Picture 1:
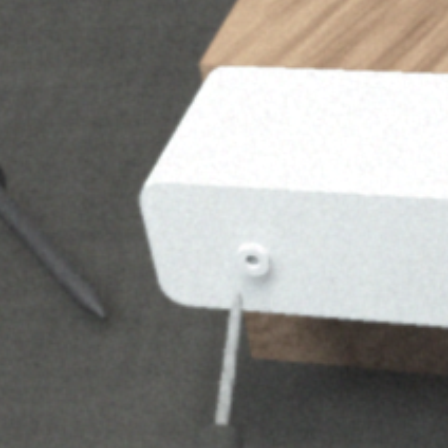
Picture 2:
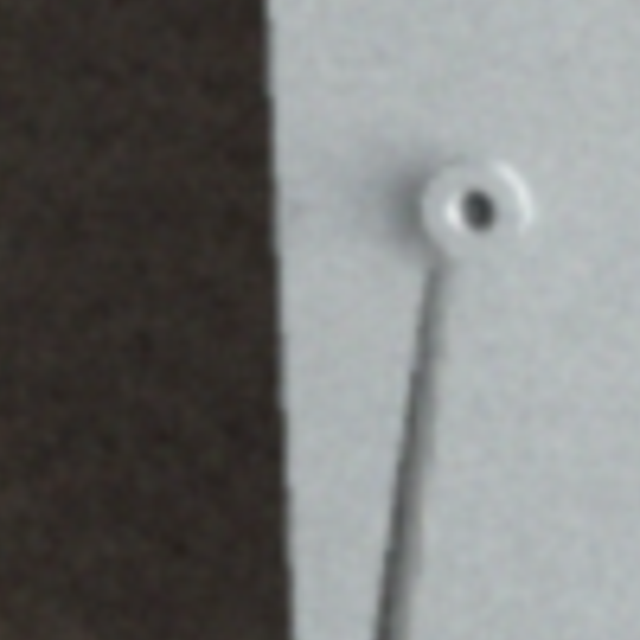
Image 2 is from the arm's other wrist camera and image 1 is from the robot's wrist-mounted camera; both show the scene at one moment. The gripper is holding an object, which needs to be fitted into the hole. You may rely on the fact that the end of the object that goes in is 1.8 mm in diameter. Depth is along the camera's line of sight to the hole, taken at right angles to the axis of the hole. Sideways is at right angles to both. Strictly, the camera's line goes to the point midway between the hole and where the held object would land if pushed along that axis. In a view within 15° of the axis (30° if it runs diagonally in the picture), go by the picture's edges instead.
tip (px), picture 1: (238, 292)
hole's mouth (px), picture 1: (252, 262)
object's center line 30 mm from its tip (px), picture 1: (225, 398)
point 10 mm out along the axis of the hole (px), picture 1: (236, 298)
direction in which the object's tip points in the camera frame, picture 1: [0.00, -0.65, 0.76]
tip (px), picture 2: (444, 255)
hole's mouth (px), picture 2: (473, 212)
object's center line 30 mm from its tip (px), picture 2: (401, 576)
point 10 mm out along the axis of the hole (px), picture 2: (437, 264)
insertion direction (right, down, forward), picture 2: [0.12, -0.46, 0.88]
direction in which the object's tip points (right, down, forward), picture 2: [0.00, -0.65, 0.76]
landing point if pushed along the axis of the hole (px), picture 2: (474, 212)
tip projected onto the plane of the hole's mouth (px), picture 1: (252, 261)
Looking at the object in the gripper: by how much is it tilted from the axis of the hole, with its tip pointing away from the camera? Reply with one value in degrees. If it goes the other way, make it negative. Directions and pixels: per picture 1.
12
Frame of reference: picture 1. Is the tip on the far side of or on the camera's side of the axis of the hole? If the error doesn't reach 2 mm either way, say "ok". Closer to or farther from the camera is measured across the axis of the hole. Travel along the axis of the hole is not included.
ok
